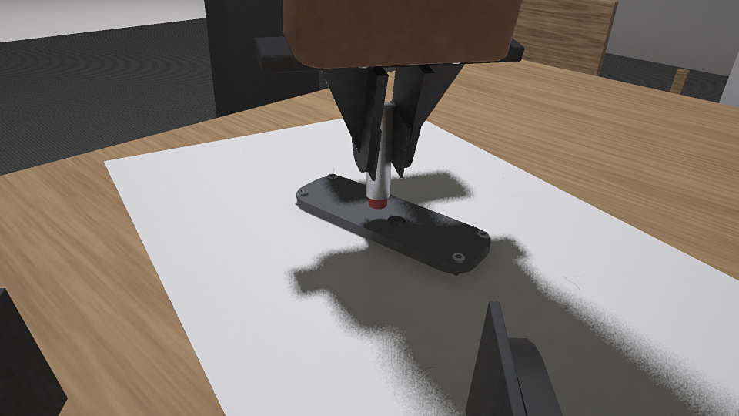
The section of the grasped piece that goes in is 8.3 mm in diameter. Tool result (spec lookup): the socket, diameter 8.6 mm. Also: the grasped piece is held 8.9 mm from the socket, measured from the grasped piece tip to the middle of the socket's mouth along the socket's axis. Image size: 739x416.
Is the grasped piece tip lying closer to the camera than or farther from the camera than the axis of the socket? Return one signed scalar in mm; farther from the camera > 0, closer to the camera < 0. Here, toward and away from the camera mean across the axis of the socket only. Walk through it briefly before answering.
Tip at [377, 205], socket at [396, 220]
Gap along the axis ≈ 8.9 mm
Pushed straight in, it lands at [376, 222]
Its miss has a component of 2.9 px closer to the camera
Scale that way ≈ 1.13 px/mm
Offset = 2.9 / 1.13 = 2.6 mm
Final answer: -2.6

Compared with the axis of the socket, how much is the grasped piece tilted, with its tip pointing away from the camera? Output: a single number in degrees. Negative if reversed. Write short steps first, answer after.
If it were straight, the grasped piece would be seen about 61° from end-on
It's seen about 62° from end-on
Its upper end leans 62 - 61 = 1° farther from the camera, so its tip points closer to the camera
Final answer: -1

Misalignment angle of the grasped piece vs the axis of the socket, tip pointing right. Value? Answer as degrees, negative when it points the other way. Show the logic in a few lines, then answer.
Tip at [377, 205]
20 mm back along its center line: [378, 163]
If it were straight, that would be at [380, 164]
The difference has a component of 1.4 px left
At about 2.33 px/mm, that's 1.4 / 2.33 = 0.6 mm
Its upper end leans asin(0.6 / 20) = 2° that way, so its tip points right
Final answer: 2
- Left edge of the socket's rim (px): [387, 220]
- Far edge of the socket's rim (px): [396, 215]
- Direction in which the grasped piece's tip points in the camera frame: [-0.01, 0.88, 0.47]
